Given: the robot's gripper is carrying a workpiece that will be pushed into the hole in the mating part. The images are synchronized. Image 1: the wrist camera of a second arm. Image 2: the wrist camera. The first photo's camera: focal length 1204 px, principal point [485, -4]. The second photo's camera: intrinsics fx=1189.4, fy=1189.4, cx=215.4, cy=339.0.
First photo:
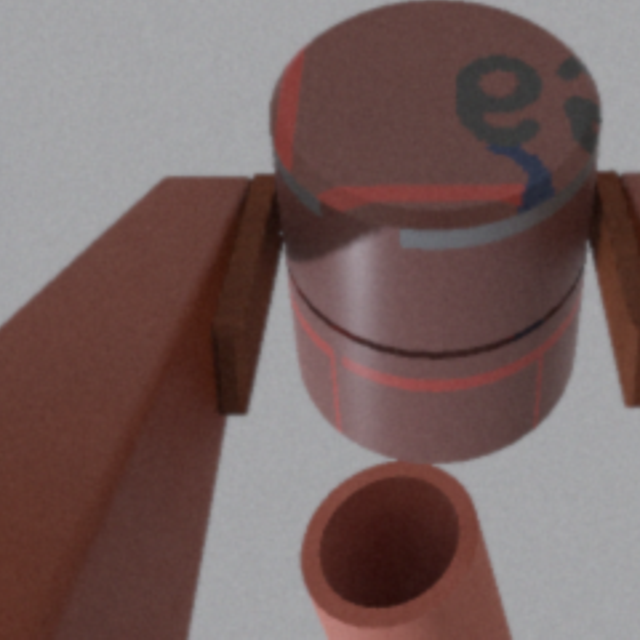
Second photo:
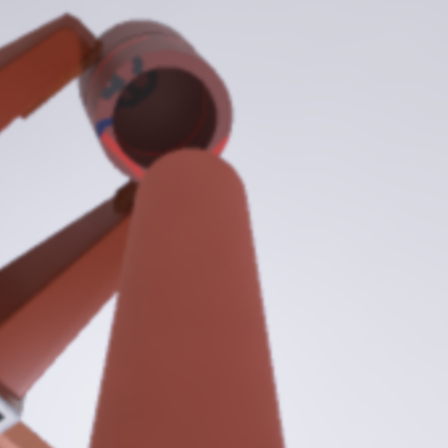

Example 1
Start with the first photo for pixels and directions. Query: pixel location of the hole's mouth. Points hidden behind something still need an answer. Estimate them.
[437, 336]
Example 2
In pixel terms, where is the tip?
[389, 539]
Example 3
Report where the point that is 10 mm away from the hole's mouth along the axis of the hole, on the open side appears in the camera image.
[437, 401]
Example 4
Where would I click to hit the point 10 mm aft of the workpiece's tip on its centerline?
[409, 596]
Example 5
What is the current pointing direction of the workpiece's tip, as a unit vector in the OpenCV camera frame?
[-0.17, -0.83, -0.53]
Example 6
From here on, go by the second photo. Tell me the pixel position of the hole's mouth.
[165, 120]
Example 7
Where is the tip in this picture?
[191, 204]
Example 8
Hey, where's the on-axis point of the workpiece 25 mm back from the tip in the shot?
[190, 250]
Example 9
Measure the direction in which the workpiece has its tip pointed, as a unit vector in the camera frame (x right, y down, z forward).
[-0.01, -0.37, 0.93]
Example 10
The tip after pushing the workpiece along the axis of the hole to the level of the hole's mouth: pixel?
[163, 157]
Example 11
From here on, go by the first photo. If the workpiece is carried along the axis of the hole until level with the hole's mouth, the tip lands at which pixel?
[381, 384]
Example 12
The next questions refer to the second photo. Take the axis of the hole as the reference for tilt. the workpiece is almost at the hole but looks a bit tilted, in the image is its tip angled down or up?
its tip is angled down.
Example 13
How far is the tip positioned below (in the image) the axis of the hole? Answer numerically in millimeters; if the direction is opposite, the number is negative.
+7
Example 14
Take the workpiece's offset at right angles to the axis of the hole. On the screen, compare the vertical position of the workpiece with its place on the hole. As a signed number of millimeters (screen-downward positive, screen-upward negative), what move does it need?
-7 mm
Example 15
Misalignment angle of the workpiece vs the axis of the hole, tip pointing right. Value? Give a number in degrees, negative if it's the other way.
+11
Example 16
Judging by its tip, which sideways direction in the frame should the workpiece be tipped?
Left
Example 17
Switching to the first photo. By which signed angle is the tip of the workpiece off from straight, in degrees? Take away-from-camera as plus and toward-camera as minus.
+6°
